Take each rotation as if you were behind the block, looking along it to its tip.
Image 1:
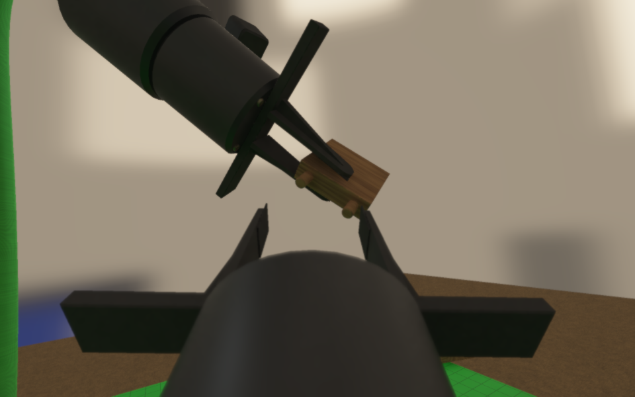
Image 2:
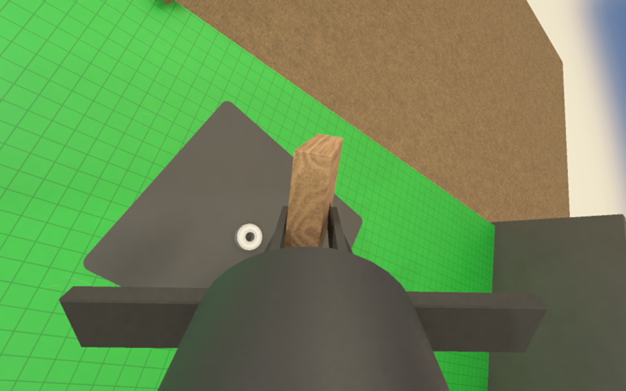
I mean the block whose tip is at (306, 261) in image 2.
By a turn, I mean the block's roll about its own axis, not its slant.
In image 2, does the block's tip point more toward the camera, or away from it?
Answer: away

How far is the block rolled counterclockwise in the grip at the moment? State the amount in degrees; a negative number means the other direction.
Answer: -11

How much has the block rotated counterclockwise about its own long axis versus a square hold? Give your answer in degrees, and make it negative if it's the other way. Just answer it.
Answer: -11

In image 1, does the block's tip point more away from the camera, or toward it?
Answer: toward
